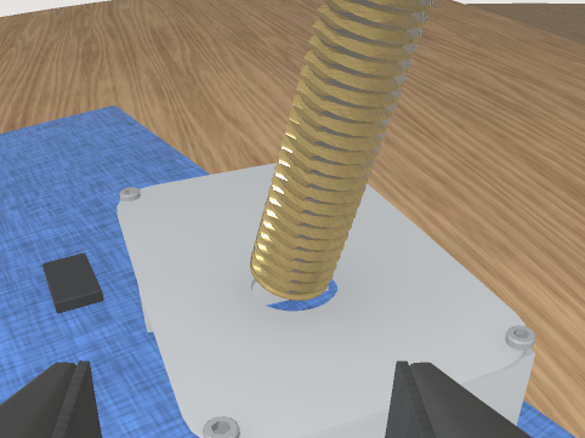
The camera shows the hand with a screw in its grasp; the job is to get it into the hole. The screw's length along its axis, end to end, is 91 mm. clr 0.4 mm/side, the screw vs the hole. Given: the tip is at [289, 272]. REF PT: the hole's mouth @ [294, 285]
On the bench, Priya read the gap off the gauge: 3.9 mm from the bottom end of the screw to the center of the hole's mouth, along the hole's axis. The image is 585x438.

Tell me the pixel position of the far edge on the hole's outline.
[293, 262]

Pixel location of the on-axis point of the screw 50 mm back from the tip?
[349, 85]

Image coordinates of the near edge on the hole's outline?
[295, 311]

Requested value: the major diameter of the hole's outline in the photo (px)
87 px

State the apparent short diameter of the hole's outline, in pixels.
48 px

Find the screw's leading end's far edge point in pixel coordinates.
[290, 247]

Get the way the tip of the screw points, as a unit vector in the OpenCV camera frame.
[-0.23, 0.76, 0.60]

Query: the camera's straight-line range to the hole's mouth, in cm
15.5 cm

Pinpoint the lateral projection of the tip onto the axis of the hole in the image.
[294, 271]

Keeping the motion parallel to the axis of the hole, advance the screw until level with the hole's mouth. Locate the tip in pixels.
[290, 286]

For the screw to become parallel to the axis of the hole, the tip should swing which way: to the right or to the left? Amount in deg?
right, 15 deg

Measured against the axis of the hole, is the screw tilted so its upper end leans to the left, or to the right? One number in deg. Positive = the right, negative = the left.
15

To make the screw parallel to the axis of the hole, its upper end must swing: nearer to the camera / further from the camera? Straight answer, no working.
further

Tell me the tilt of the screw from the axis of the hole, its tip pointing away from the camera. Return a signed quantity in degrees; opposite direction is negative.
11
